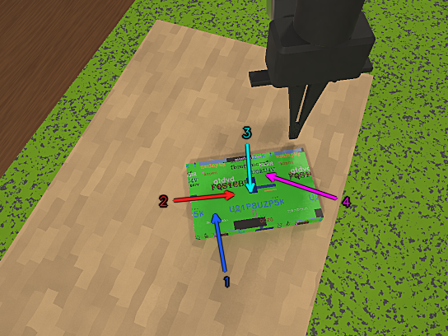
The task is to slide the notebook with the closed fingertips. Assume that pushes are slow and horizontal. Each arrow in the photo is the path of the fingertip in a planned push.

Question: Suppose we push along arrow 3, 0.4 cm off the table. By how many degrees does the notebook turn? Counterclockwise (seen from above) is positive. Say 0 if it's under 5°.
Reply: 0

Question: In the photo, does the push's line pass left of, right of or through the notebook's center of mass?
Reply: Through it

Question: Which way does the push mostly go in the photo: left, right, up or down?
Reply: down

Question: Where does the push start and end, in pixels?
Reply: From (247, 144) to (250, 190)
